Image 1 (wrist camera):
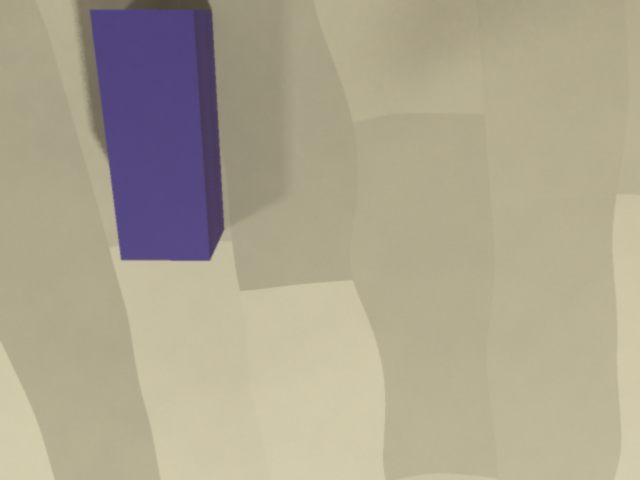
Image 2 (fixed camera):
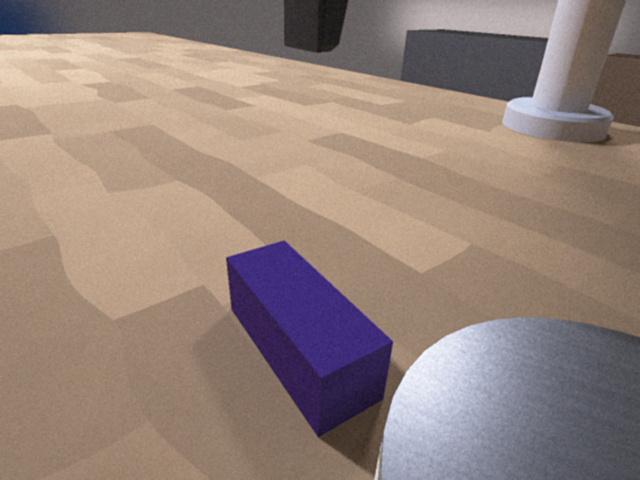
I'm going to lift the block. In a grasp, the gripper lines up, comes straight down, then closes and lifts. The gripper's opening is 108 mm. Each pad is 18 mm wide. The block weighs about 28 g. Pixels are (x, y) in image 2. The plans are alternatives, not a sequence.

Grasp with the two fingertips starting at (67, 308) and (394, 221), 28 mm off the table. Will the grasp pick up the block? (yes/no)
no

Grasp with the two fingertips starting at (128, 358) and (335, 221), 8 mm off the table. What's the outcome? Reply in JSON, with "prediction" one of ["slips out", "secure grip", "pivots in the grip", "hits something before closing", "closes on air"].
{"prediction": "slips out"}

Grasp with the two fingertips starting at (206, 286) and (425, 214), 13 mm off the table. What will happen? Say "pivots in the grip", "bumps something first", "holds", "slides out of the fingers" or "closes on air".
slides out of the fingers
